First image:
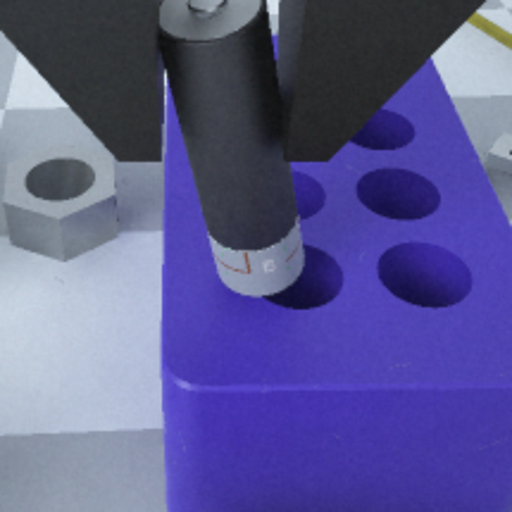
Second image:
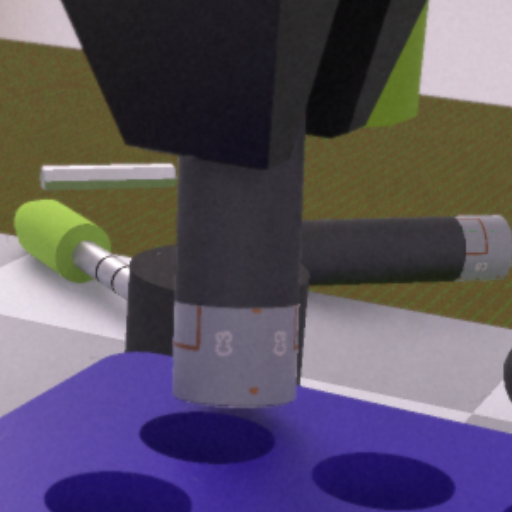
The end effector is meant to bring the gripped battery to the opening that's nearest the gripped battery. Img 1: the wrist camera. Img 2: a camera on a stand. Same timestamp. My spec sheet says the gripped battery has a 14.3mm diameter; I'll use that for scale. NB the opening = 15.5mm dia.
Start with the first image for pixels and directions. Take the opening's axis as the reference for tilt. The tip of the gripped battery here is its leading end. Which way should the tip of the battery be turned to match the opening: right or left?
Left

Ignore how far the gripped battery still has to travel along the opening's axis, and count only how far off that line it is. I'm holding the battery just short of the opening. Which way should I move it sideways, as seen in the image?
Right.

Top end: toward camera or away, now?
toward
